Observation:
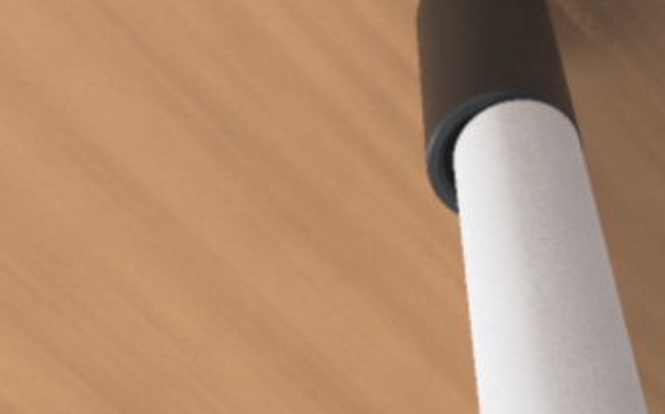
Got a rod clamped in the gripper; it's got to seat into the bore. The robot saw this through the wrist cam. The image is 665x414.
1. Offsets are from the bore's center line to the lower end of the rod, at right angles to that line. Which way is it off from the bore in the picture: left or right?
Right
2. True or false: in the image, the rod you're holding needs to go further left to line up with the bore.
True
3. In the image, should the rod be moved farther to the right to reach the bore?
No
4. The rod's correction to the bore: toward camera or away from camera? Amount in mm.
Away from camera, 4.3 mm.
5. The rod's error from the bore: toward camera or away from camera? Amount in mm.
Toward camera, 4.3 mm.
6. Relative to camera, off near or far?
Near
